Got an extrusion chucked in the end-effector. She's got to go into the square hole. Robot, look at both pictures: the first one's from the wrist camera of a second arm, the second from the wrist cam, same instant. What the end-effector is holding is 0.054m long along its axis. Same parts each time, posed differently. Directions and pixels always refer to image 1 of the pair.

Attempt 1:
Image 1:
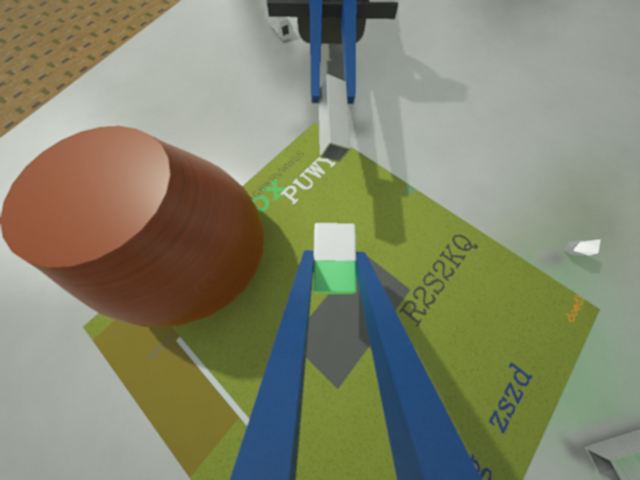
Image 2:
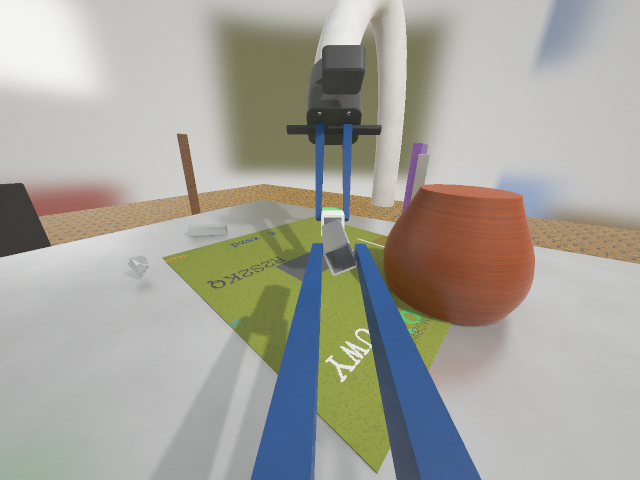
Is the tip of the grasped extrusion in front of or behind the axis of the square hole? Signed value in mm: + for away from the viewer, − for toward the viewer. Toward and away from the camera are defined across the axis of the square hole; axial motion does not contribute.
-8.3
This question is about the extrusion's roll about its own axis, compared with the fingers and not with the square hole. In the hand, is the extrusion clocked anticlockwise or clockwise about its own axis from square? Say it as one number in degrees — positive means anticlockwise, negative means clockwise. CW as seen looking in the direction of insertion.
+23
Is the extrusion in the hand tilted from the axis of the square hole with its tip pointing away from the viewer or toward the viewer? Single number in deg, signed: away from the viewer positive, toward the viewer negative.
0
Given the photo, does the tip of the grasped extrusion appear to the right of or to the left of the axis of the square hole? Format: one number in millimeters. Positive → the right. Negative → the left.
+0.6
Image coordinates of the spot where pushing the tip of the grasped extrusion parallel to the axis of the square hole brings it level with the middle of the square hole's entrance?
x=334, y=225

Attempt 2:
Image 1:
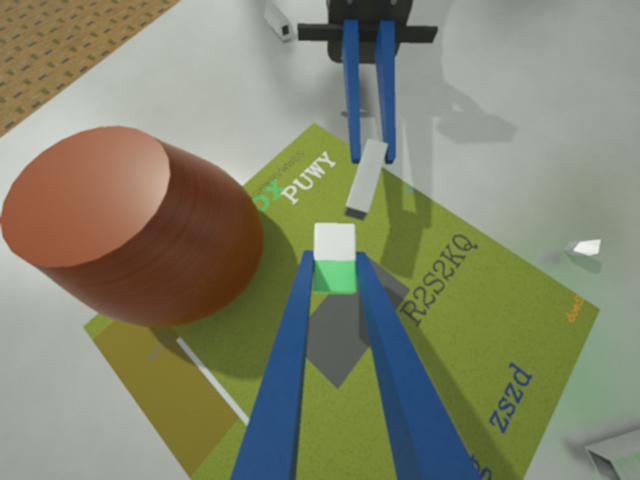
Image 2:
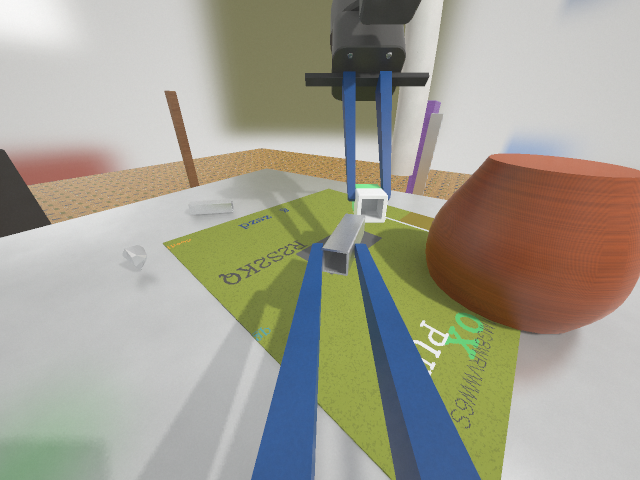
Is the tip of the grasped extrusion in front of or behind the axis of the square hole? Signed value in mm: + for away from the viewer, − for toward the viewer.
+8.5
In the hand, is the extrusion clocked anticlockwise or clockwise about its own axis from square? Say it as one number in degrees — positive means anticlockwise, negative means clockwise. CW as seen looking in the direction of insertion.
0
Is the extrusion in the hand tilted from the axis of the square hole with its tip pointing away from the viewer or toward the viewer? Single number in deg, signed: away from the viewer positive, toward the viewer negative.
-3
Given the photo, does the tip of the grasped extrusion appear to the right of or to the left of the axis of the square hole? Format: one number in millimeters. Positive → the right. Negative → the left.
+13.6
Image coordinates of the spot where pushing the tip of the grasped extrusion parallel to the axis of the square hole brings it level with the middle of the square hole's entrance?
x=355, y=233

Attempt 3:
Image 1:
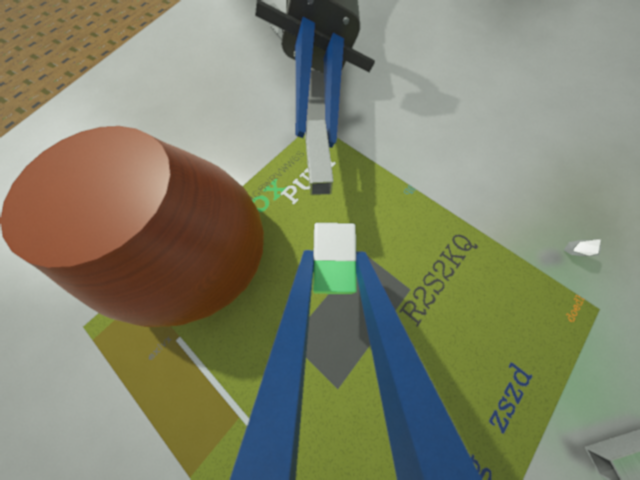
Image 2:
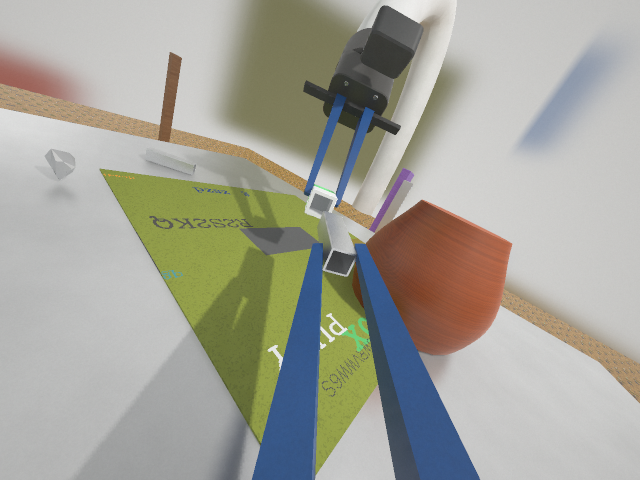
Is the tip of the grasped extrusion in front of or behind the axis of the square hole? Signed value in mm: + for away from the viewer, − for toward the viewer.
+3.7
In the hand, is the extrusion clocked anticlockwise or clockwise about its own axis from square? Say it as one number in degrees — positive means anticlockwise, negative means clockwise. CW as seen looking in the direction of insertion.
-21
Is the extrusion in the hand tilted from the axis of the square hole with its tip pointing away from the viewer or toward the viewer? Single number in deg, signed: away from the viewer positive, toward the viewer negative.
-6
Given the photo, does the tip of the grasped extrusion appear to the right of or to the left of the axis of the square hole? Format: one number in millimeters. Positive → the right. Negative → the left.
-8.3
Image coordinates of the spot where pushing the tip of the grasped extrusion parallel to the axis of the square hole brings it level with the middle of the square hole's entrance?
x=320, y=231

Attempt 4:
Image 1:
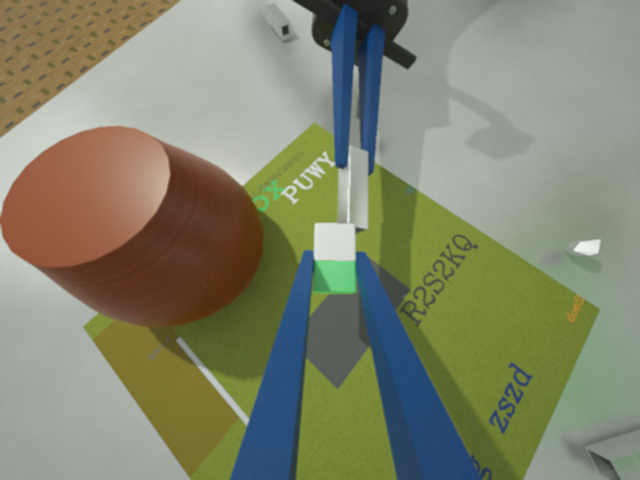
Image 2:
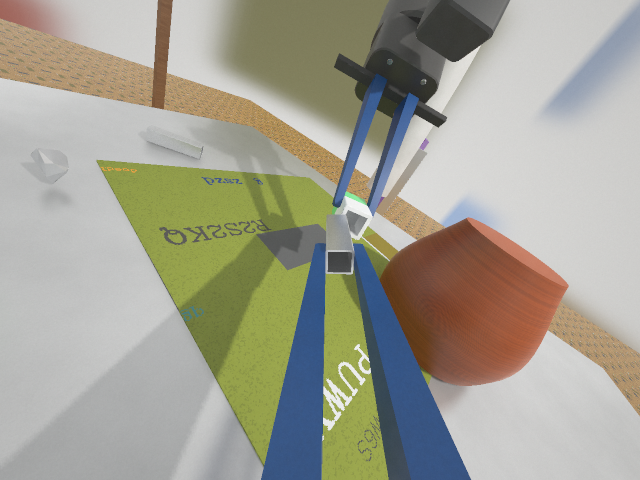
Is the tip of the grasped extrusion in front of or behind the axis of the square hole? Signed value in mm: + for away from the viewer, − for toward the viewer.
+5.9
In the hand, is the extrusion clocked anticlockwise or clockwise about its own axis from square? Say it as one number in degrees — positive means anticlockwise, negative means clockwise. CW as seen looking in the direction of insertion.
0
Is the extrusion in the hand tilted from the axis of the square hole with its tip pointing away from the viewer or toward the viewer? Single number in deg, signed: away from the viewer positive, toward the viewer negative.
+2
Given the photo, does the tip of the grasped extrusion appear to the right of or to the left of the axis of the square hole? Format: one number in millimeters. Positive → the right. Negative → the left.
+11.1
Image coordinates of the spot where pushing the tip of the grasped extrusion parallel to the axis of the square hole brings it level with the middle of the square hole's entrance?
x=351, y=232
